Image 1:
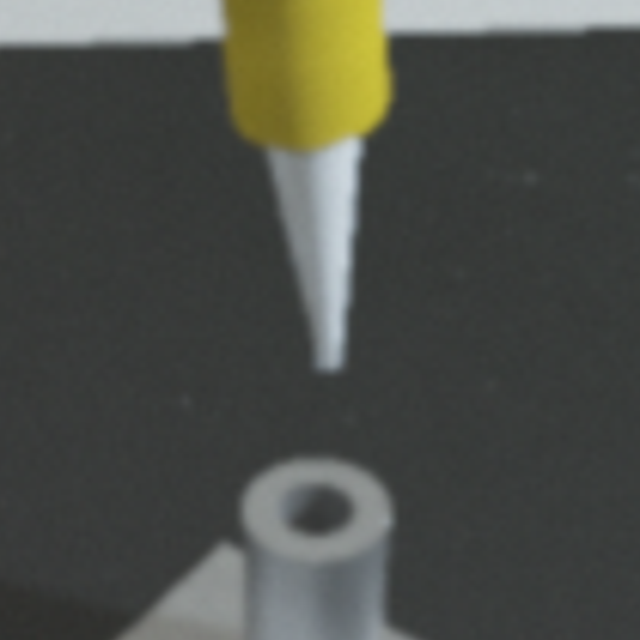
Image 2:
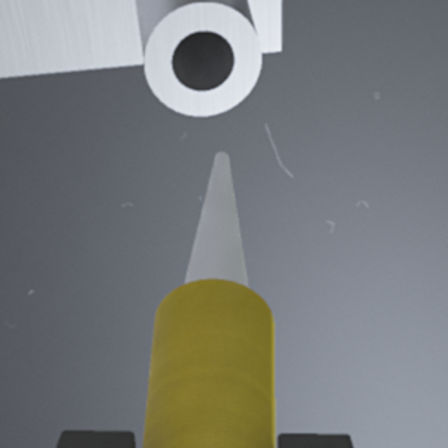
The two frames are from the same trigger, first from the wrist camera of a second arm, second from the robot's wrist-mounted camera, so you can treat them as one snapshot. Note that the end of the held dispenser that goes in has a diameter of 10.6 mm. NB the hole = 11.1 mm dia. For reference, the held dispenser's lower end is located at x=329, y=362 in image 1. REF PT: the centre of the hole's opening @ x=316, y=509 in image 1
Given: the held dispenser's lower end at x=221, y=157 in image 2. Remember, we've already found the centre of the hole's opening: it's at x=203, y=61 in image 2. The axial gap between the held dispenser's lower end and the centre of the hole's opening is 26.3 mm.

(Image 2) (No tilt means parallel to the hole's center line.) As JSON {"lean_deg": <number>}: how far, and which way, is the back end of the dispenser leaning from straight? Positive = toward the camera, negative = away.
{"lean_deg": 2}
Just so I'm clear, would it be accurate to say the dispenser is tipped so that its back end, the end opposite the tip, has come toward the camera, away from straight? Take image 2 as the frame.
Yes
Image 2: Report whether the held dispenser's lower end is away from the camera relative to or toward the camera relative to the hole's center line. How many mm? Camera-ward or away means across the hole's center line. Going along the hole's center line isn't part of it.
away, 1 mm
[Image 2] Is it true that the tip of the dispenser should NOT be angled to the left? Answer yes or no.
no
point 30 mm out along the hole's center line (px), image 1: x=323, y=336
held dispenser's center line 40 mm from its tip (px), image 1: x=308, y=93
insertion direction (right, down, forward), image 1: [0.04, 0.64, 0.77]
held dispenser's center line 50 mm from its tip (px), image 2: x=212, y=384
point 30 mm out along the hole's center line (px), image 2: x=224, y=165
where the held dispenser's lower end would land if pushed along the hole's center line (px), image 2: x=203, y=67
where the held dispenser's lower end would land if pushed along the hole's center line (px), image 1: x=322, y=512
